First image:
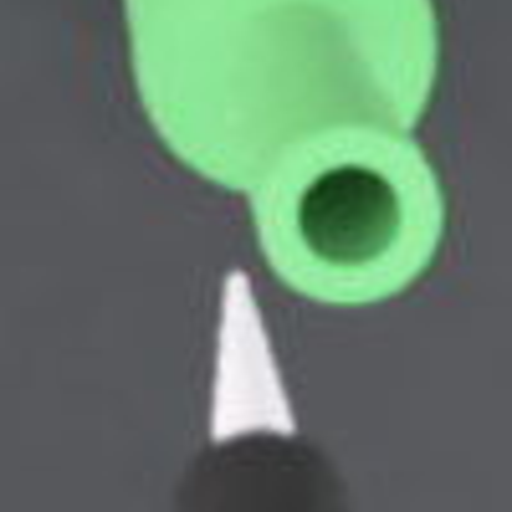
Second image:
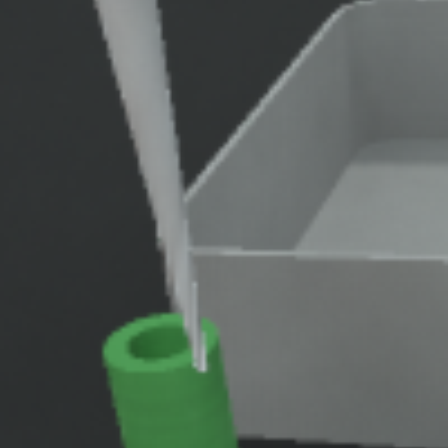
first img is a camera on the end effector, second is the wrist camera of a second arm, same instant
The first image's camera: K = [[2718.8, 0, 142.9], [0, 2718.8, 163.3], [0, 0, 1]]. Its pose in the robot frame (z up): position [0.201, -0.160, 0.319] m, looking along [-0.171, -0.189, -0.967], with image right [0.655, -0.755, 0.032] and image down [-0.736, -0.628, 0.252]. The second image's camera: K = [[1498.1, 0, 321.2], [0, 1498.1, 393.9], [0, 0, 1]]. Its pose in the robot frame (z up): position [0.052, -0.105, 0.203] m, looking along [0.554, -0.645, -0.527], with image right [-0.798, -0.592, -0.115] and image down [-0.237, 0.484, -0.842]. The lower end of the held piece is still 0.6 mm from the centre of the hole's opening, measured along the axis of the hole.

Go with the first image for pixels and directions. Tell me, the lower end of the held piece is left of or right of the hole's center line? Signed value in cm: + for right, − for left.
-1.00
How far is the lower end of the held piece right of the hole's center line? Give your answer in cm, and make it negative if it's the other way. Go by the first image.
-1.00
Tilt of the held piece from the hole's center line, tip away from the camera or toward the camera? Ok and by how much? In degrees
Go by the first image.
Away, 1.4 deg
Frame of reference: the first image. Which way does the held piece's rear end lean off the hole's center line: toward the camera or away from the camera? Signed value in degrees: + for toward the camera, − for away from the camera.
1.4
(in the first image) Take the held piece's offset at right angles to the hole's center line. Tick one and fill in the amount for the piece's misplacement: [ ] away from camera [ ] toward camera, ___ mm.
Away from camera, 2.4 mm
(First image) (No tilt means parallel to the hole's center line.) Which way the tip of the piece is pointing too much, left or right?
It points too much to the right.
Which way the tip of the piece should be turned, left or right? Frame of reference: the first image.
It should be turned to the left.
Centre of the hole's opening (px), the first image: (349, 216)
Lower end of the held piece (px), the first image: (236, 282)
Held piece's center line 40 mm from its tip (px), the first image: (255, 455)
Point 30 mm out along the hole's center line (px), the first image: (395, 335)
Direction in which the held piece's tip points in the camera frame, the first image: [0.00, -0.24, 0.97]
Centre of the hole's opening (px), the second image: (160, 342)
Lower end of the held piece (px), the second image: (202, 368)
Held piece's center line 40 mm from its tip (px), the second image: (135, 46)
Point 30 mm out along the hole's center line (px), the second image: (115, 113)
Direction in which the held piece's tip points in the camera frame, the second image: [0.13, 0.82, 0.56]
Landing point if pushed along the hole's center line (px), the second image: (203, 373)
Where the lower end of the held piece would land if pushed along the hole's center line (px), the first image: (236, 280)
